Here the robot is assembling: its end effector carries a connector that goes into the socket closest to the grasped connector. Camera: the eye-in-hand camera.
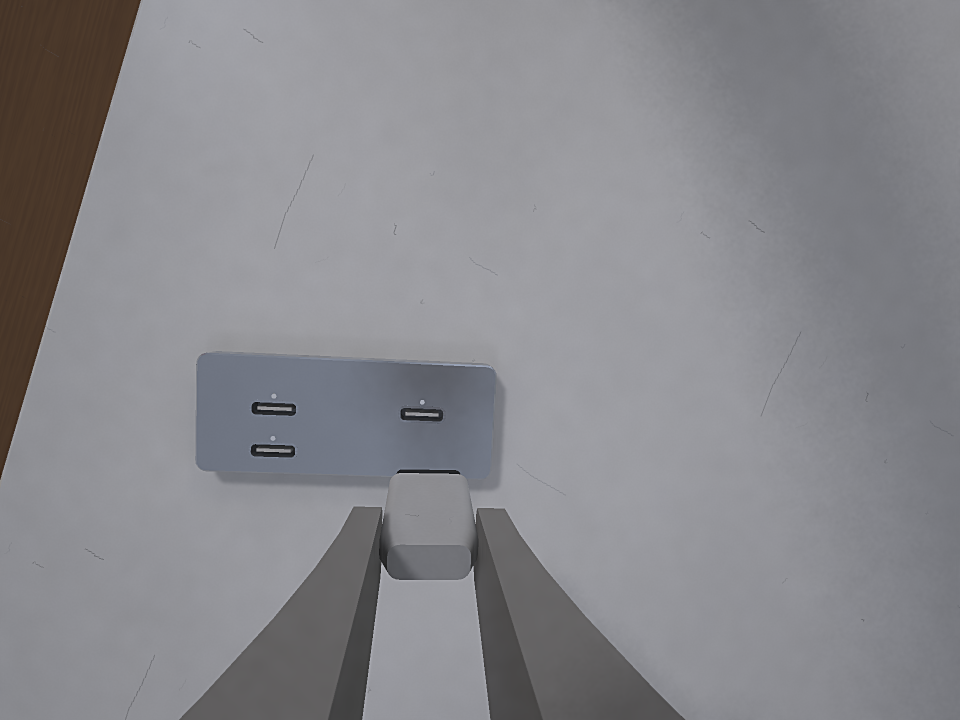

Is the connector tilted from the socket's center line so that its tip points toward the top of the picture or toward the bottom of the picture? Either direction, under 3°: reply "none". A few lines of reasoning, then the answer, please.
Tip at (428, 477)
30 mm back along its center line: (428, 525)
If it were straight, that would be at (427, 515)
The difference has a component of 10.2 px toward the bottom of the picture
At about 4.38 px/mm, that's 10.2 / 4.38 = 2.3 mm
Its rear end leans asin(2.3 / 30) = 4° that way, so its tip points toward the top of the picture
=> Up
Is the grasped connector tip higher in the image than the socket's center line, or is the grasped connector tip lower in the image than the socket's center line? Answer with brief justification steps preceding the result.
Tip at (428, 477), socket at (421, 414)
Gap along the axis ≈ 87.6 mm
Pushed straight in, it lands at (430, 419)
Its miss has a component of 4.7 px toward the bottom of the picture
Scale that way ≈ 2.34 px/mm
Offset = 4.7 / 2.34 = 2.0 mm
=> Lower
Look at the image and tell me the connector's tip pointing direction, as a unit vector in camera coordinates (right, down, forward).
[-0.08, -0.17, 0.98]
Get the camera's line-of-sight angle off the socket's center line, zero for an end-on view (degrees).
10°
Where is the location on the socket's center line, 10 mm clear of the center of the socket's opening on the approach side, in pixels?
(421, 419)
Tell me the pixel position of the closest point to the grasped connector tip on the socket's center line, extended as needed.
(415, 470)
